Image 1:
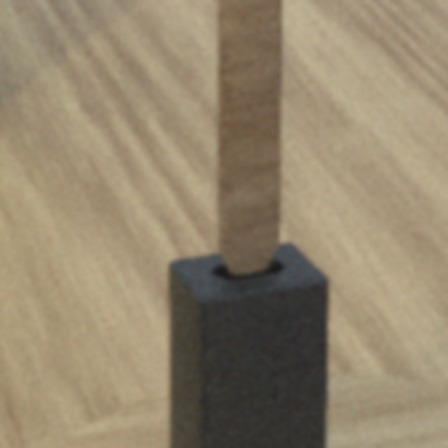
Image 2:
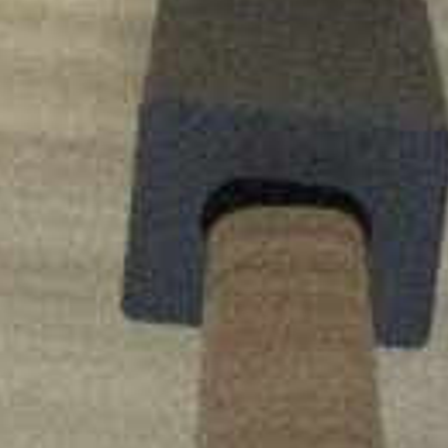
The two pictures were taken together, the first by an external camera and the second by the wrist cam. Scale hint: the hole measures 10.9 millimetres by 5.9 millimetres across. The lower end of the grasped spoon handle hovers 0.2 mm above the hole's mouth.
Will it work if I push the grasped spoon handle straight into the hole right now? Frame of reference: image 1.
No. Turn the grasped spoon handle 7° clockwise, as seen from its back end. Then push it straight in.
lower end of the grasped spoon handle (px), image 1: (248, 268)
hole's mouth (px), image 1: (248, 269)
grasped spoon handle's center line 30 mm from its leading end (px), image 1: (249, 70)
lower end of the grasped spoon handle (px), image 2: (286, 228)
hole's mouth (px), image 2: (286, 226)
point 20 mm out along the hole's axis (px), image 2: (286, 326)
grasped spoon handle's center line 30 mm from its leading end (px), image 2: (288, 385)
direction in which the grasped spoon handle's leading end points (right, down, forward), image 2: [0.01, -0.33, 0.94]
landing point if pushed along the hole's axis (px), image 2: (286, 227)
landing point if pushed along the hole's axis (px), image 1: (248, 269)
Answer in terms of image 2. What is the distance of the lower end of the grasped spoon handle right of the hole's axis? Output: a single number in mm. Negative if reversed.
0.0
